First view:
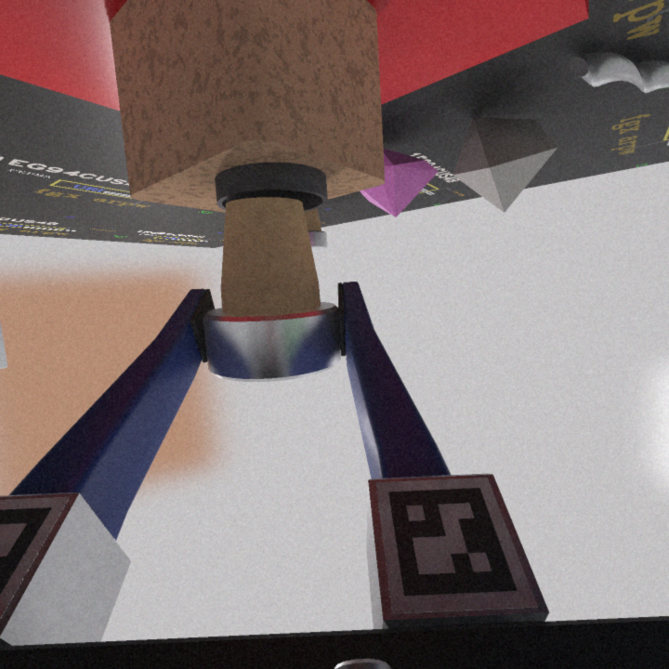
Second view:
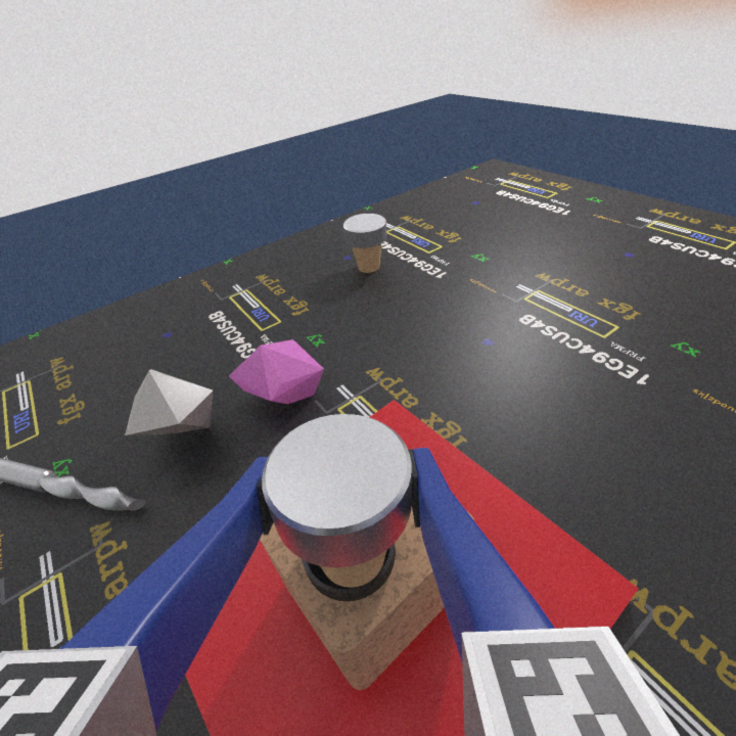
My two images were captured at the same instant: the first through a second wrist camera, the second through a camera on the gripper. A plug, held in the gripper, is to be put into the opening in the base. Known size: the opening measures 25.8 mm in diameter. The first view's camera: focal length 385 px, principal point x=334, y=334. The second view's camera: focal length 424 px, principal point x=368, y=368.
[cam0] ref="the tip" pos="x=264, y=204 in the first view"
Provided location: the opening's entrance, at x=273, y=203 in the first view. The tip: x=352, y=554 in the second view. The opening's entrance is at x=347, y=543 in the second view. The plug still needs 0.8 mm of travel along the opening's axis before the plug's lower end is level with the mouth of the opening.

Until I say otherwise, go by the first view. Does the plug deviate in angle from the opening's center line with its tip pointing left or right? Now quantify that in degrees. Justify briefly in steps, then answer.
Tip at x=264, y=204
30 mm back along its center line: x=273, y=322
If it were straight, that would be at x=274, y=323
The difference has a component of 1.2 px left
At about 3.88 px/mm, that's 1.2 / 3.88 = 0.3 mm
Its back end leans asin(0.3 / 30) = 1° that way, so its tip points right
Answer: right, 1°

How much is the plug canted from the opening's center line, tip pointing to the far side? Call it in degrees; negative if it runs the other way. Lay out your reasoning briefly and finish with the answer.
If it were straight, the plug would be seen about 77° from end-on
It's seen about 81° from end-on
Its back end leans 81 - 77 = 4° to the far side, so its tip points to the near side
Answer: -4

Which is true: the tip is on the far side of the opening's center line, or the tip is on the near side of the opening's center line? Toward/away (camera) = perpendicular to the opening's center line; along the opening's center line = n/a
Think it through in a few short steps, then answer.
The first view: tip at x=264, y=204, opening at x=273, y=203
The second view: tip at x=352, y=554, opening at x=347, y=543
Let g be the gap along the axis, d the offset away from the first view's camera, and s the offset to the right in the first view
s ≈ -2.2 mm
In the first view it looks 0.0 mm out along the axis: 0.97 g + 0.22 d = 0.0
In the second view it looks -3.3 mm out along the axis: 0.45 g + 0.82 d + 0.36 s = -3.3
Solving: g = 0.8 mm, d = -3.5 mm
Answer: near side
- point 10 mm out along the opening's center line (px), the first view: x=276, y=243
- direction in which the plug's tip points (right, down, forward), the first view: [-0.05, -0.98, -0.18]
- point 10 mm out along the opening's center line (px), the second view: x=343, y=527
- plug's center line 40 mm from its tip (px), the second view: x=336, y=466
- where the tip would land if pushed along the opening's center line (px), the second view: x=353, y=555
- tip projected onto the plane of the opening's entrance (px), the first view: x=264, y=200
